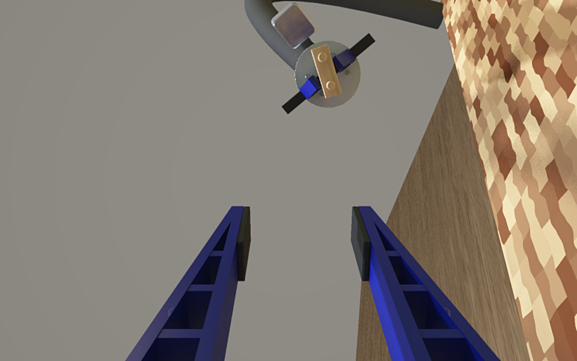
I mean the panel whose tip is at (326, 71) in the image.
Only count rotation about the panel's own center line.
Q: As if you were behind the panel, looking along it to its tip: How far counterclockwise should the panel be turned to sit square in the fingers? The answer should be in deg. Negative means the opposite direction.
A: -22
